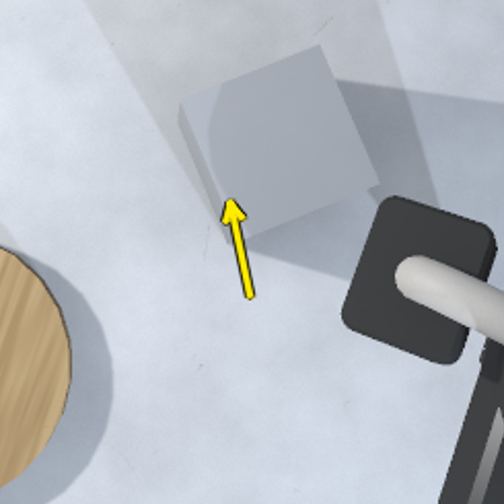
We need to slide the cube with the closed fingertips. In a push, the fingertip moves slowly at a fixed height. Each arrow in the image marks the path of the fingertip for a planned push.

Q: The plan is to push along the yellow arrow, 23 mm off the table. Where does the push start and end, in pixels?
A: From (250, 295) to (230, 203)

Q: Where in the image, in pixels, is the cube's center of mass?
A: (270, 150)

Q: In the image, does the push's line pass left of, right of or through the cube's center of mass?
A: Left of it

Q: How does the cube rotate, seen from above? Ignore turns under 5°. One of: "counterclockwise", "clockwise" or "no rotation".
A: clockwise
